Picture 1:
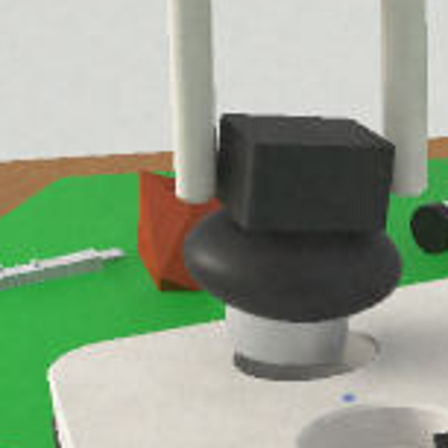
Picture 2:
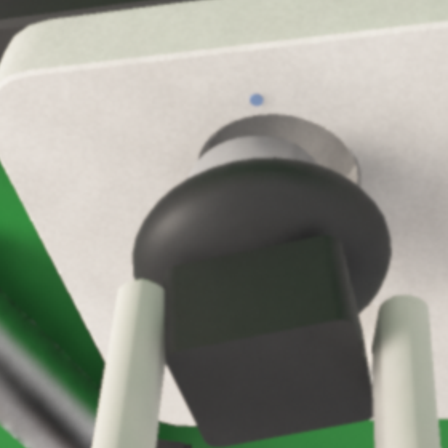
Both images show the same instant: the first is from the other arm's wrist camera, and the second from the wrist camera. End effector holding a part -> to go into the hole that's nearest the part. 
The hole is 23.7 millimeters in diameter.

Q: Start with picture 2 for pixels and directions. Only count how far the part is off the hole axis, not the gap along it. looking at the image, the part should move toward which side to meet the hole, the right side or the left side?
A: the right side
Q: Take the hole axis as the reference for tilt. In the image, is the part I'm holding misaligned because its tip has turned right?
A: No
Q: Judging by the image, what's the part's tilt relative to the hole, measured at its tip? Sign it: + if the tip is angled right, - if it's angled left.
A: -11°
